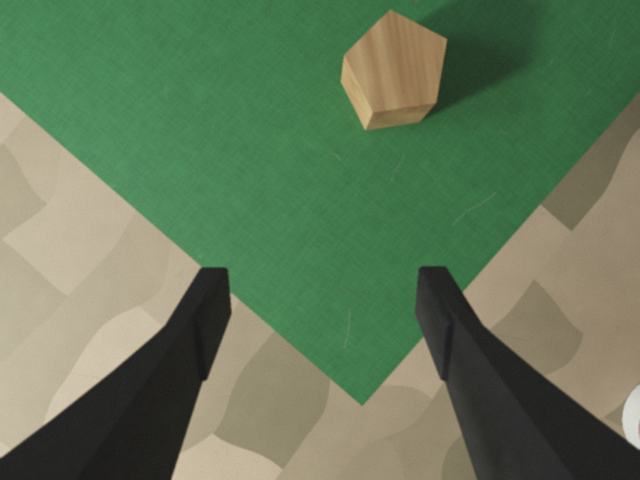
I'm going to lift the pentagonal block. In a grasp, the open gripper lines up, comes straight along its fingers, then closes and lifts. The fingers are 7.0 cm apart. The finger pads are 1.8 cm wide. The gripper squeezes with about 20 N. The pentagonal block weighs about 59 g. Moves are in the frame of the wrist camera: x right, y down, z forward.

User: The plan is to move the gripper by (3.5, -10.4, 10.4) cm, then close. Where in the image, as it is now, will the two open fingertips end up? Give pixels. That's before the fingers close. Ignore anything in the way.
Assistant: (321, 102) and (436, 101)

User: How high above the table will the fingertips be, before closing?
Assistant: 2.4 cm

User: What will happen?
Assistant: It's held firmly, and lifts cleanly.

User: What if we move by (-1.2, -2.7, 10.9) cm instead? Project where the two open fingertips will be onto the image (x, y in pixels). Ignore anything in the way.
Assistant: (246, 228) and (358, 227)

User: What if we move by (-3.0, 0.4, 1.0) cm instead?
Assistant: (160, 298) and (336, 298)

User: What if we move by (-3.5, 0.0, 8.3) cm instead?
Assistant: (198, 274) and (322, 274)

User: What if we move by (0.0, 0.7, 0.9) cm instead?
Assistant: (235, 307) and (410, 306)

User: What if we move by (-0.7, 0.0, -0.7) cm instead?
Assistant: (207, 293) and (401, 293)

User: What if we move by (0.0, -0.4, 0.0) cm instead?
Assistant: (229, 281) and (415, 281)

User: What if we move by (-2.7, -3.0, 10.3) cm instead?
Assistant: (220, 223) and (335, 222)

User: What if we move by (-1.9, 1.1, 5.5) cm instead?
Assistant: (215, 300) and (354, 300)
